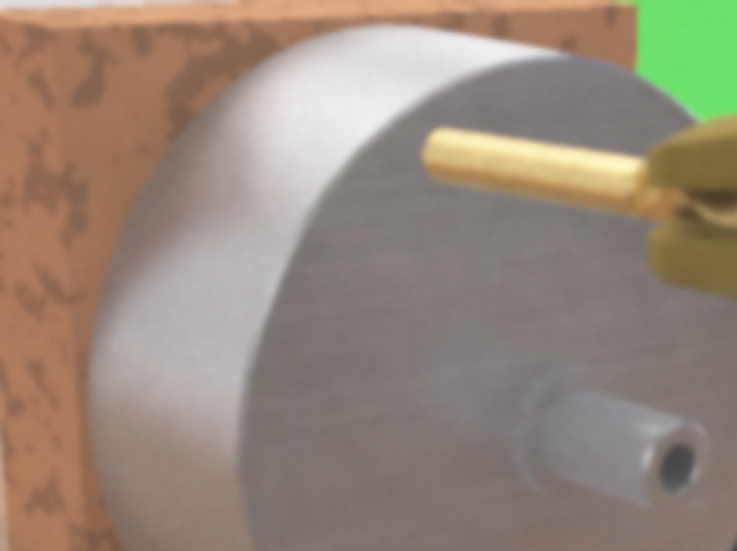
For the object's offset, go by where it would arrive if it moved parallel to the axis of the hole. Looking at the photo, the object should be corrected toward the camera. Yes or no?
No

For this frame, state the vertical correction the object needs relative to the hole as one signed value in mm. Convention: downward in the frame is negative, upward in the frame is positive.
-19.3 mm

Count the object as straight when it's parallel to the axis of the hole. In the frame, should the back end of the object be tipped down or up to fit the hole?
down

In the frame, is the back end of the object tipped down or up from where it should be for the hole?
up
